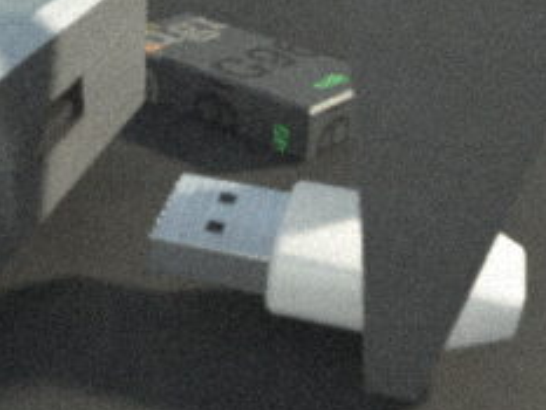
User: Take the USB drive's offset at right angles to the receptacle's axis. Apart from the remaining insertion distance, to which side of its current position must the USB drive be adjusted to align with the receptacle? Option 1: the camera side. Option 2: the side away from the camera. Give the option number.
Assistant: 1
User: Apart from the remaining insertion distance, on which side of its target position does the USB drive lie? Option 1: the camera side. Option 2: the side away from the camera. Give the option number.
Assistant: 2
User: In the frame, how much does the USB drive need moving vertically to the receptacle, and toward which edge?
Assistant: 8.6 mm, toward the top edge
